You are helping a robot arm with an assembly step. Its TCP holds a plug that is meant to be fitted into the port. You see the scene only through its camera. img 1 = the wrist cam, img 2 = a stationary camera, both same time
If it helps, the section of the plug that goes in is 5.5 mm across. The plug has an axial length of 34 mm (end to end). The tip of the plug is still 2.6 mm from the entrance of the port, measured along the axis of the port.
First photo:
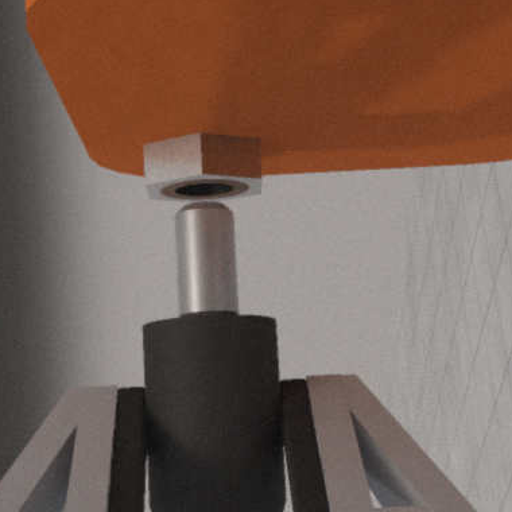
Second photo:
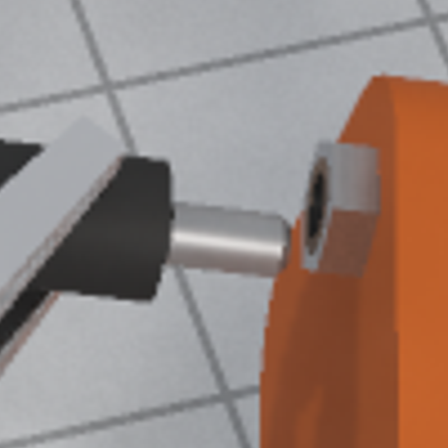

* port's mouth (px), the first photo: (204, 189)
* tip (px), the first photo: (203, 206)
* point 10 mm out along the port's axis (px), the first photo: (209, 292)
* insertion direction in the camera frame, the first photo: [-0.05, -0.98, 0.19]
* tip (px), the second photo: (286, 247)
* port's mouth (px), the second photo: (317, 205)
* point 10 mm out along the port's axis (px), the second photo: (200, 191)
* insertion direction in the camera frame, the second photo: [0.99, 0.12, -0.01]
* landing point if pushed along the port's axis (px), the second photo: (316, 251)
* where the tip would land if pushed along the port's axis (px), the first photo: (202, 179)
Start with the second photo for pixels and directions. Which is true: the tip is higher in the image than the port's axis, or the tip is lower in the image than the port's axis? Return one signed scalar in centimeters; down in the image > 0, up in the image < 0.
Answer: 0.4
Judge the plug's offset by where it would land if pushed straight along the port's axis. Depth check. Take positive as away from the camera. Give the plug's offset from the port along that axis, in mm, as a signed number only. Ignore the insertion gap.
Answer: -2
